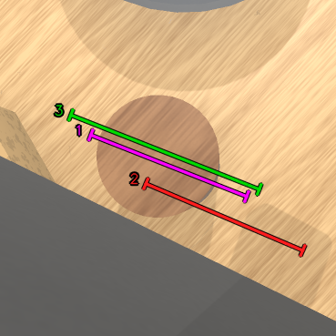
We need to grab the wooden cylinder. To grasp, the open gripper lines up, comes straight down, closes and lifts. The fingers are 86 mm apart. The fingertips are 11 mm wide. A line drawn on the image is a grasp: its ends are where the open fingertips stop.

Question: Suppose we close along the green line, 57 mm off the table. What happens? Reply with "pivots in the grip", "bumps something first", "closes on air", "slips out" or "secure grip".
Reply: secure grip
